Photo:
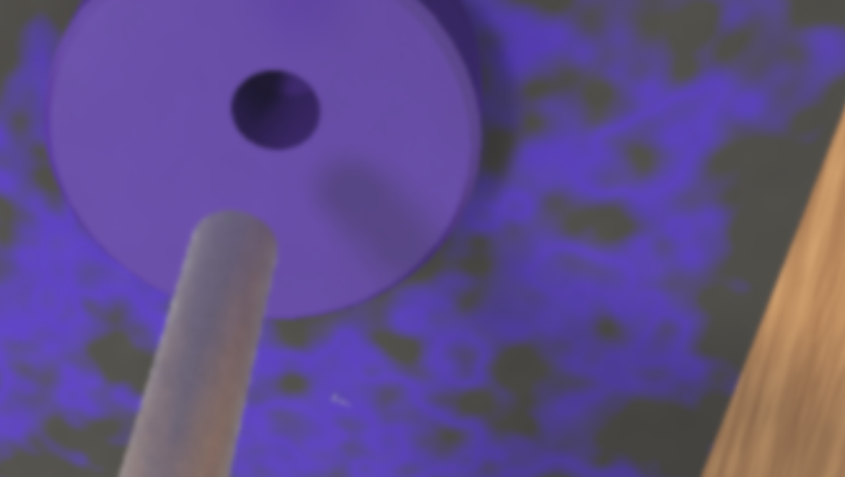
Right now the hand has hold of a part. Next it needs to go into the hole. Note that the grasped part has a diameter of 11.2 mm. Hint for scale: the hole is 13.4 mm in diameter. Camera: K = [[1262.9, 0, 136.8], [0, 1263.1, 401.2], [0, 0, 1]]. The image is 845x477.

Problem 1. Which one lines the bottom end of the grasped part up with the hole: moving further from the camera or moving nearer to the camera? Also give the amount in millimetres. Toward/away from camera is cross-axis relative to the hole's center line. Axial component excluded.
0 mm
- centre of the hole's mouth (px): (275, 110)
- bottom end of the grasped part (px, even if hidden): (235, 243)
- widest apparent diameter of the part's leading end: 76 px
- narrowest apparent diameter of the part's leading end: 61 px
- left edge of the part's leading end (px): (198, 234)
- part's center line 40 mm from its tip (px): (177, 464)
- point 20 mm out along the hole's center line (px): (256, 185)
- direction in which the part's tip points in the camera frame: [0.21, -0.68, 0.71]
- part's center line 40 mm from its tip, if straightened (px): (179, 462)
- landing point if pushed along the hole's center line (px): (270, 106)
